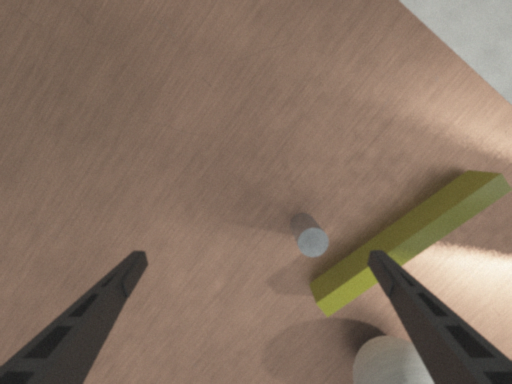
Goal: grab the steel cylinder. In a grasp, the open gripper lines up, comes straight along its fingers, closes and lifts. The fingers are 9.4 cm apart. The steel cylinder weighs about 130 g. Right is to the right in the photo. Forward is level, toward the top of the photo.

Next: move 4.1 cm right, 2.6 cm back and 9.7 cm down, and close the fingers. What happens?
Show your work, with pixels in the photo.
Open fingertips: [250, 236] and [362, 235]
Their height above the table: 1.7 cm
Way in: clear.
The fingers overlap it by 2.6 cm from their tips.
Width at the pads: 2.2 cm
Once gripped, the pads press on it about 5° from head-on.
Weight: about 130 g
Center of mass: [307, 232]
The pads can hold that.
Answer: It's held firmly, and lifts cleanly.

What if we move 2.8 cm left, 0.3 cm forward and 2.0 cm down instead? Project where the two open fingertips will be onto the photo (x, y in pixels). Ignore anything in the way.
[109, 234] and [294, 234]

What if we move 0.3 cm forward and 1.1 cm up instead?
[133, 264] and [382, 263]

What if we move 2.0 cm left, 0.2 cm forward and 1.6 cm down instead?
[121, 238] and [313, 237]

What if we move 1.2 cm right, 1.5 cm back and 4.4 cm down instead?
[199, 248] and [352, 248]
